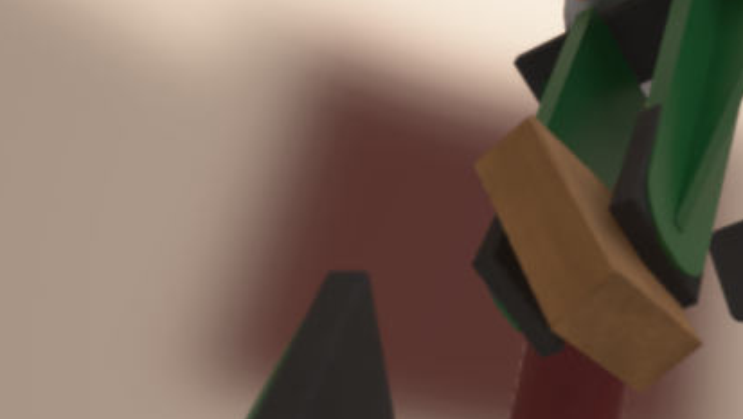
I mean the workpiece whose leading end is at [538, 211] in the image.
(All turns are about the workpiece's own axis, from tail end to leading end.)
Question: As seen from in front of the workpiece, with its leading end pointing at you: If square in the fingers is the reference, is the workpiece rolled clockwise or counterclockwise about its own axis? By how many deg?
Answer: Counterclockwise, 22°
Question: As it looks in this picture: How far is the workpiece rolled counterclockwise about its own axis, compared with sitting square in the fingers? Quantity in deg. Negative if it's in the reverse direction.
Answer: 22
